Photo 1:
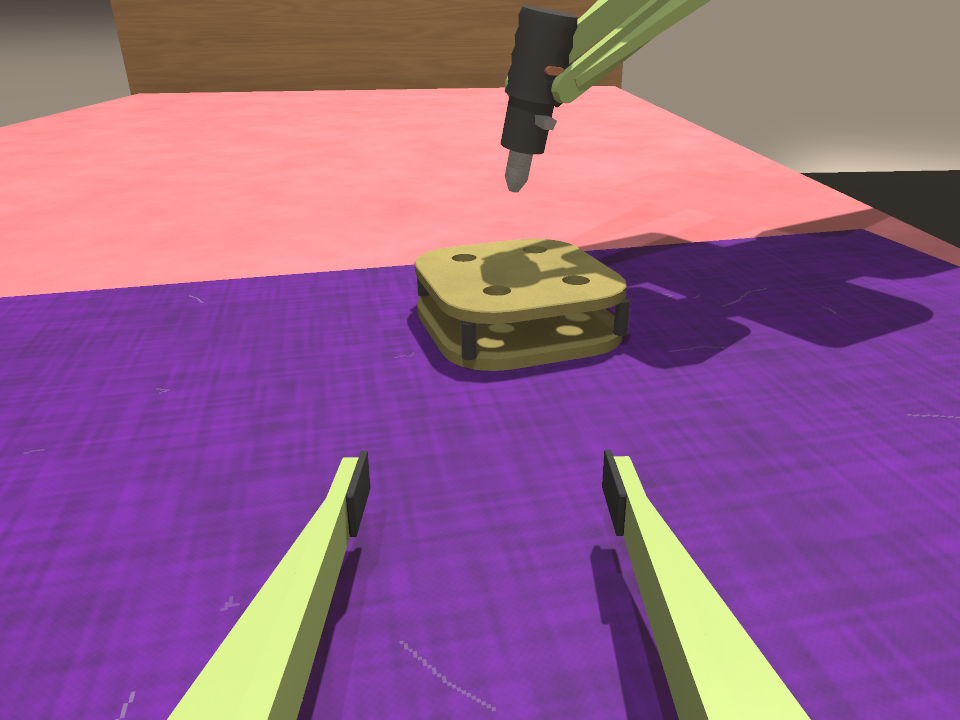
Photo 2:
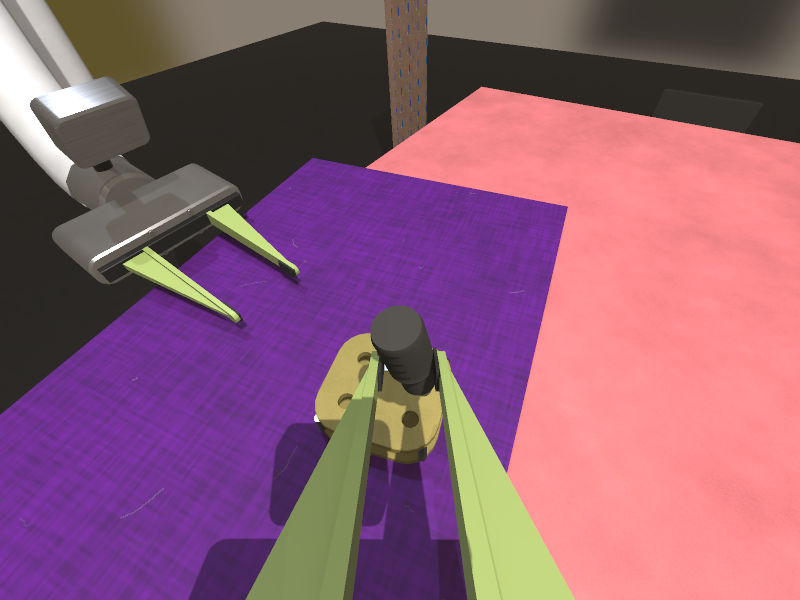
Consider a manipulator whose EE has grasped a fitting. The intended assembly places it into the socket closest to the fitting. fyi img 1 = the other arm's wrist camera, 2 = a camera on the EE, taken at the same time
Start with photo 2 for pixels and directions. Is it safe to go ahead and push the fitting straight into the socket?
Not yet. Tilt the fitting's tail end 10° right and 6° away from the camera, pivoting on its leading end. Shift the fitting 7.9 mm left and 4.6 mm toward the camera. Then guide it straight in.
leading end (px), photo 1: [513, 190]
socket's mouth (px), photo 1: [534, 249]
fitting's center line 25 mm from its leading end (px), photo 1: [527, 124]
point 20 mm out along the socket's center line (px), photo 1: [536, 198]
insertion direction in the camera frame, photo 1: [0.01, 0.90, 0.45]
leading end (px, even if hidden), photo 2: [424, 391]
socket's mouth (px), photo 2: [410, 419]
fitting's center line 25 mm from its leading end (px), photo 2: [415, 370]
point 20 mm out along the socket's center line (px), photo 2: [409, 402]
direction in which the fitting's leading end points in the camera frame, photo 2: [0.21, 0.57, 0.79]
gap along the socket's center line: 22.1 mm
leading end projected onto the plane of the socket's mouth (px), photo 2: [424, 410]
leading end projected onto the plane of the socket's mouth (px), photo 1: [513, 246]
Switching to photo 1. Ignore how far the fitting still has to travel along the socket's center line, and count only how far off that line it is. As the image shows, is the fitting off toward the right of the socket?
No
